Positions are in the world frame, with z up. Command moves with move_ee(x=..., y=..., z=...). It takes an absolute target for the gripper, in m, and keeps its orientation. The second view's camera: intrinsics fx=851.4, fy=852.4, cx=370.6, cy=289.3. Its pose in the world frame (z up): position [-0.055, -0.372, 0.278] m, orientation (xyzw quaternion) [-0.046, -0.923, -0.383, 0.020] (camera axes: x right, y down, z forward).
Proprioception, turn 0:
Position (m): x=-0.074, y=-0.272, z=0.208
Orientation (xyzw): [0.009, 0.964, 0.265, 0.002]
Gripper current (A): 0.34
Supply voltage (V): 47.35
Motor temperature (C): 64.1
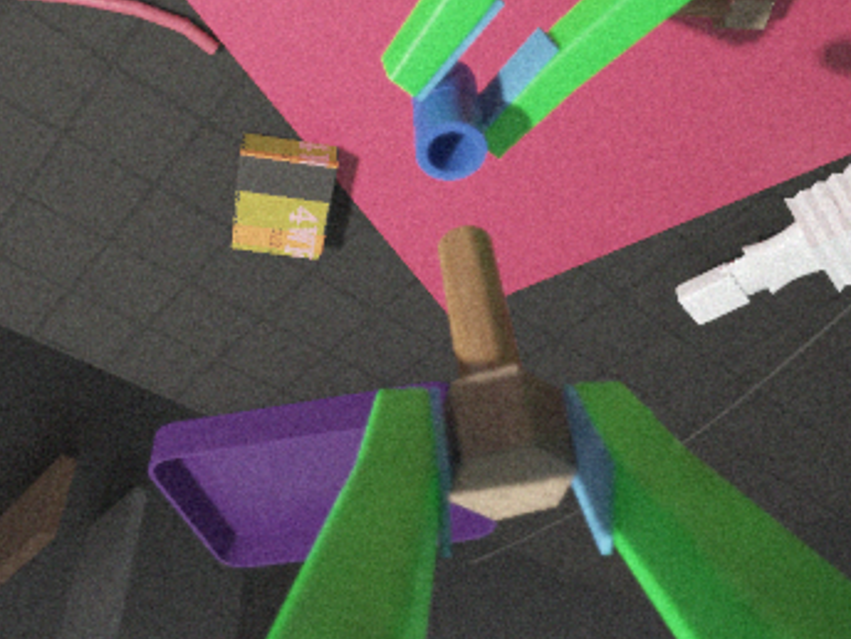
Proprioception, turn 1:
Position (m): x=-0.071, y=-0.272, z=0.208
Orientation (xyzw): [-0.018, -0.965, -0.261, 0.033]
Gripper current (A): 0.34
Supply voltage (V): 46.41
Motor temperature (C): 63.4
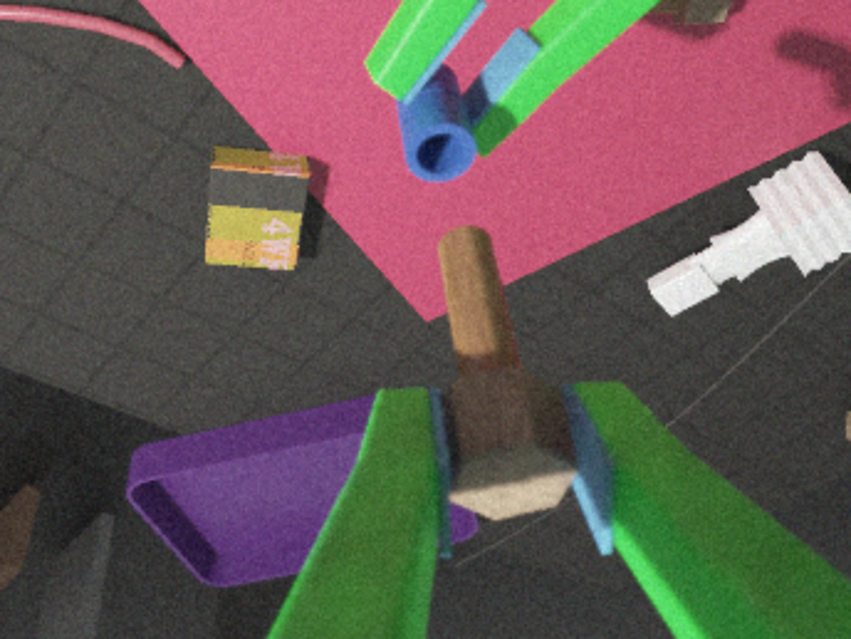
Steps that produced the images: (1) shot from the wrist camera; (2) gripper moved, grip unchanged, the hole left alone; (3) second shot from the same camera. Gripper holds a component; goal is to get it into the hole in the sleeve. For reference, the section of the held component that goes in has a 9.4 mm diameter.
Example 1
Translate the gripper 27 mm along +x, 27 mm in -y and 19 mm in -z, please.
move_ee(x=-0.044, y=-0.299, z=0.189)
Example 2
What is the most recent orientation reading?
[-0.018, -0.965, -0.261, 0.033]
